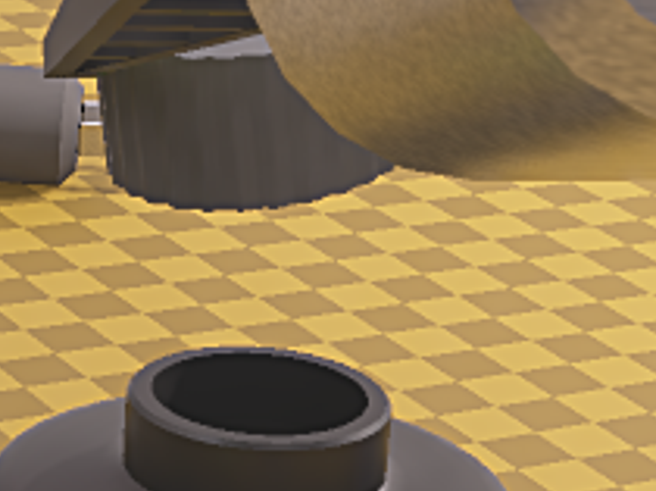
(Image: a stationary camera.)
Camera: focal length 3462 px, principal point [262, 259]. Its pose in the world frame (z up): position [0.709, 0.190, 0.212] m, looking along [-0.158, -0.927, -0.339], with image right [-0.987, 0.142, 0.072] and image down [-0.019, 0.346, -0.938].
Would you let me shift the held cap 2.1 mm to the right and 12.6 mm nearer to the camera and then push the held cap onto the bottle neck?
Not yet. Swing the held cap's back end 10° to the right and 3° further from the camera, pivoting on its bottom. Then make that move, and slide it straight on.
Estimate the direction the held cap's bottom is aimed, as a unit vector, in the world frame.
[-0.17, -0.03, -0.98]
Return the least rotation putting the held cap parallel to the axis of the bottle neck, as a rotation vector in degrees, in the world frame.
[2, -10, 0]
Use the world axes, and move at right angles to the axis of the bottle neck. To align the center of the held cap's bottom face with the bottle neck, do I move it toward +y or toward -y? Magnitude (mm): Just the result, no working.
+y, 12.8 mm
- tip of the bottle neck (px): [259, 392]
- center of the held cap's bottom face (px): [260, 152]
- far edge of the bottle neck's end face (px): [263, 346]
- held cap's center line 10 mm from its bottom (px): [251, 72]
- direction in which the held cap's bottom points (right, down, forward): [0.10, 0.92, 0.39]
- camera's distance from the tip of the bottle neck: 40.0 cm
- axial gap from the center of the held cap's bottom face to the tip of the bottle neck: 24.9 mm
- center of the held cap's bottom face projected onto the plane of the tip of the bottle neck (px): [245, 351]
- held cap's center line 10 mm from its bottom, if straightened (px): [266, 70]
